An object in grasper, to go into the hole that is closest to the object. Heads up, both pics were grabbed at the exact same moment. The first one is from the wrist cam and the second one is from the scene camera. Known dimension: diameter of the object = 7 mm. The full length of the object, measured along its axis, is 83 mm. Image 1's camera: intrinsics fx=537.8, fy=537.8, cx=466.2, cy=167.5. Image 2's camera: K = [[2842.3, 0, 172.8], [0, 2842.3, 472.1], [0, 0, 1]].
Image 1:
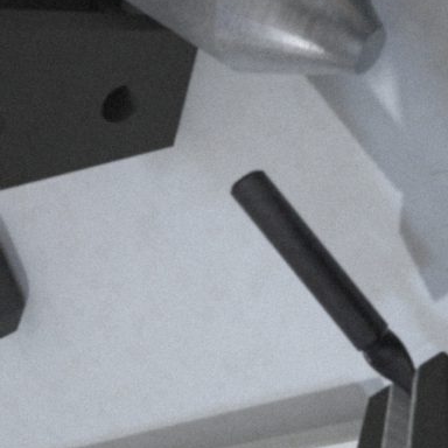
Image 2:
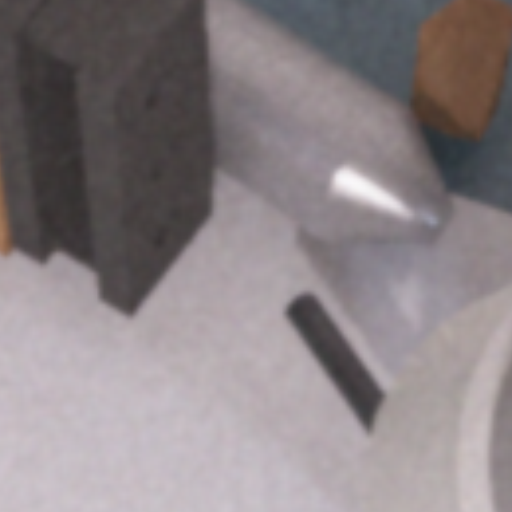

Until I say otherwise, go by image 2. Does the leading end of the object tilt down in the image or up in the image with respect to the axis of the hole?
Up
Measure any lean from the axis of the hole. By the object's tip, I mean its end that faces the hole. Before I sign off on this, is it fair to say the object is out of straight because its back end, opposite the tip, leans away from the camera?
No
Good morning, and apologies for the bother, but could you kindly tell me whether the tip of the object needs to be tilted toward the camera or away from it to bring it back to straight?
Toward
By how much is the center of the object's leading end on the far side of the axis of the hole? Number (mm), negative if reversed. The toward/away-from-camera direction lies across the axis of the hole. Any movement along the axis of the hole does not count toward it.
-1.0
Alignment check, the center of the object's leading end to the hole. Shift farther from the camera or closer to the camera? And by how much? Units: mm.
Farther, 1.0 mm
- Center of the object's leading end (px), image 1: (244, 179)
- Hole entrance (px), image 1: (121, 104)
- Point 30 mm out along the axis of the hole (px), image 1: (251, 178)
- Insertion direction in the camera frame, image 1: [-0.87, -0.47, 0.14]
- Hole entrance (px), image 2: (167, 228)
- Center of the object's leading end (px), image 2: (297, 302)
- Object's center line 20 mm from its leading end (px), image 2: (355, 384)
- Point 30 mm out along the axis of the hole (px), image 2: (300, 306)
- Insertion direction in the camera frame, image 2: [-0.82, -0.51, 0.26]
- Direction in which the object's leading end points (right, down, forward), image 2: [-0.51, -0.77, 0.37]
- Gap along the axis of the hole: 29.5 mm
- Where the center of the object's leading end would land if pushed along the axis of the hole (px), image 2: (167, 225)
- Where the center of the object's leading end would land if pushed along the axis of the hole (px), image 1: (116, 105)
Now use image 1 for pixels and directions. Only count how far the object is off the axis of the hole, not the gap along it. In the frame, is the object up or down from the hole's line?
It's down from the line in the frame.
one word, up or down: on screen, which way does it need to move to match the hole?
up
